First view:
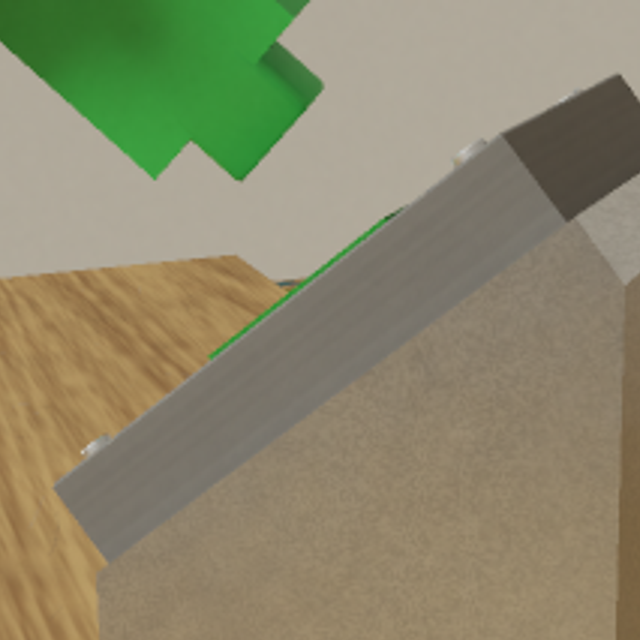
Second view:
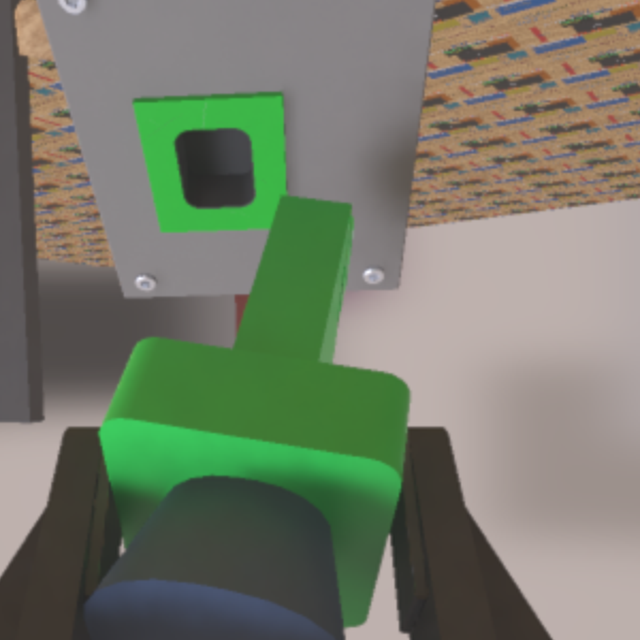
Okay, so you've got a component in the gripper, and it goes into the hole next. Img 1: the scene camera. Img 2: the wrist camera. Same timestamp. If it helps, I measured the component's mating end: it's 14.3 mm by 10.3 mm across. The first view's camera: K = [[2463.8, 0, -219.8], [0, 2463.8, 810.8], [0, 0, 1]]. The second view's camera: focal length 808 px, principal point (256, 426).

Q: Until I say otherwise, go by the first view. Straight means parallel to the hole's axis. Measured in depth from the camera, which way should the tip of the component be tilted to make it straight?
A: Toward the camera
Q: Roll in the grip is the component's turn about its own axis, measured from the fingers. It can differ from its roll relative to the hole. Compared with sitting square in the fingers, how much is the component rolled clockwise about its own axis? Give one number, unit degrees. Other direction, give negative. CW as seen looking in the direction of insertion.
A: 1
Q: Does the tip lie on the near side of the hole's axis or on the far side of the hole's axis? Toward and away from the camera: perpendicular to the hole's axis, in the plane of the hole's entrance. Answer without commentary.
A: far side
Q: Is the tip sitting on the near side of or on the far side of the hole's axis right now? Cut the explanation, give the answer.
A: far side
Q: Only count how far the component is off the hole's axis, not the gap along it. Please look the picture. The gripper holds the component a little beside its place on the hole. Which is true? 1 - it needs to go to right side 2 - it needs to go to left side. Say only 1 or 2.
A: 2
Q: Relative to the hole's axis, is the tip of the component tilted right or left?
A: right
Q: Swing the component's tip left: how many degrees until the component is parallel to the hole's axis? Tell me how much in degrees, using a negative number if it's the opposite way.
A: 11
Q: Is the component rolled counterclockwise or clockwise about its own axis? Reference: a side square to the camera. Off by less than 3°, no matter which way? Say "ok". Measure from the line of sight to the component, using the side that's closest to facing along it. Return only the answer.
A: clockwise
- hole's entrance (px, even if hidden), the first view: (324, 271)
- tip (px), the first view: (283, 134)
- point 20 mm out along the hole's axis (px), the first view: (228, 140)
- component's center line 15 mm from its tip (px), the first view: (196, 56)
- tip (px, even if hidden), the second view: (318, 244)
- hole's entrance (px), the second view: (216, 170)
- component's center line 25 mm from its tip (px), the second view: (291, 355)
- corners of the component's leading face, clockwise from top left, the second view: (290, 202), (354, 211), (345, 282), (286, 273)
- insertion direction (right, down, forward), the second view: [0.01, -0.84, 0.53]
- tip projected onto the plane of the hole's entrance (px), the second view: (315, 166)
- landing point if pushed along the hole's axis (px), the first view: (366, 247)
